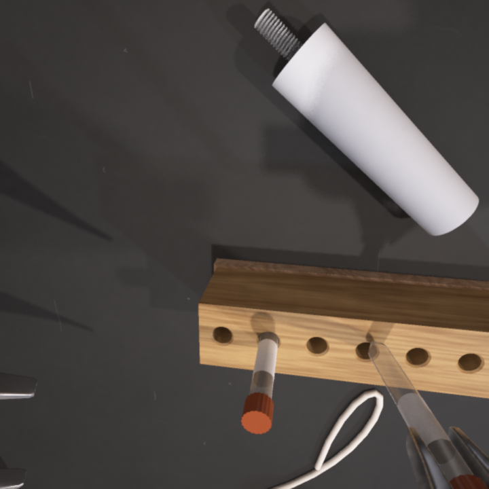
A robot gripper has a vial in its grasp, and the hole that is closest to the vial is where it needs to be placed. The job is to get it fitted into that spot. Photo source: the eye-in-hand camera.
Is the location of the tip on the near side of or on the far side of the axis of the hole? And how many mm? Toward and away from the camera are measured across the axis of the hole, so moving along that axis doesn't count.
near side, 4.8 mm
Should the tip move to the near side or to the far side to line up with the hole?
far side
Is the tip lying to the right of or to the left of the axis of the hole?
right
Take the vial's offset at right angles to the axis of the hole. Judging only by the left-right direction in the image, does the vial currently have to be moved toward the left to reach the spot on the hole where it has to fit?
Yes
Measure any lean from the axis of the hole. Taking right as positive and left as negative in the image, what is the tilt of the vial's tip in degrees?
-9.3°
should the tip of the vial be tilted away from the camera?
no
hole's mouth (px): [366, 352]
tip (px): [373, 343]
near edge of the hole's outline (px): [364, 343]
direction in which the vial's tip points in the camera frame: [0.01, -0.24, 0.97]
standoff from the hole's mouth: 0.3 mm
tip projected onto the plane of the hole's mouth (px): [373, 342]
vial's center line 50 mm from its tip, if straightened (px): [394, 426]
